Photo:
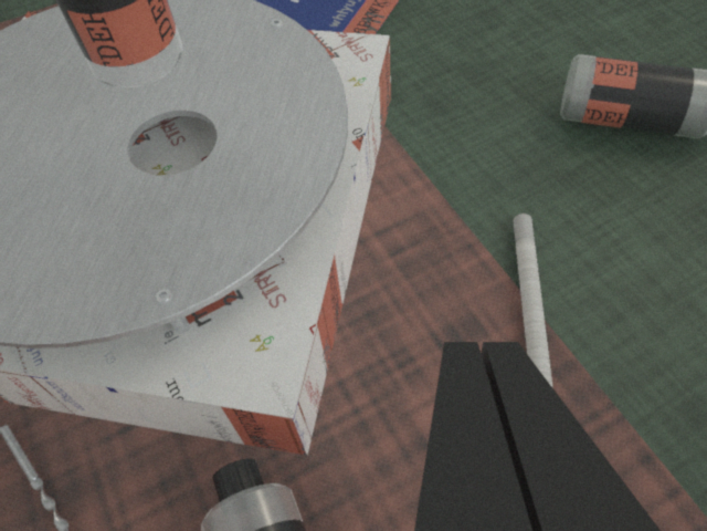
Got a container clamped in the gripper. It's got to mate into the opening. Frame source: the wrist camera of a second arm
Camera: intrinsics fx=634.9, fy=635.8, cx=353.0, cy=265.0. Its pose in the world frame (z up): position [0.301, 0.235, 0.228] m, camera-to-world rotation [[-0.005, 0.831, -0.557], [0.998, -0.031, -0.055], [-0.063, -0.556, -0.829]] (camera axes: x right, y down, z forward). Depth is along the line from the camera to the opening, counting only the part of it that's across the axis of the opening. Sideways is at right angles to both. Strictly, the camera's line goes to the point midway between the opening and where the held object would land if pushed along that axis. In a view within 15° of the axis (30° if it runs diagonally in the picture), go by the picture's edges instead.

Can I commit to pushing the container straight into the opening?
Yes. It's lined up and straight, so push it straight in.

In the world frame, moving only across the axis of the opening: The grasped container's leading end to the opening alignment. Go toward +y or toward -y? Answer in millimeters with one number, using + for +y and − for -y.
0.1

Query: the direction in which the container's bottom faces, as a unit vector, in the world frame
[0.00, 0.00, -1.00]

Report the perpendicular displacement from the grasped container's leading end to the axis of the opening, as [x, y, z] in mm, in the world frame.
[0.3, 0.1, 0.0]

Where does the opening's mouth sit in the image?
(172, 141)

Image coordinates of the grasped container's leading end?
(138, 60)

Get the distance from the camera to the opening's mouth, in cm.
25.6 cm

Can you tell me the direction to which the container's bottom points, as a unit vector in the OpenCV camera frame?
[0.07, 0.56, 0.83]

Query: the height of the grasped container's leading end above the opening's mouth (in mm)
37.1

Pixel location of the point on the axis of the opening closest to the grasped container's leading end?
(138, 61)

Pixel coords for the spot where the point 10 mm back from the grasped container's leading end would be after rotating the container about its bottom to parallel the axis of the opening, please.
(128, 34)

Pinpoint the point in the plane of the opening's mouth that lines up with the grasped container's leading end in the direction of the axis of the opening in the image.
(172, 140)
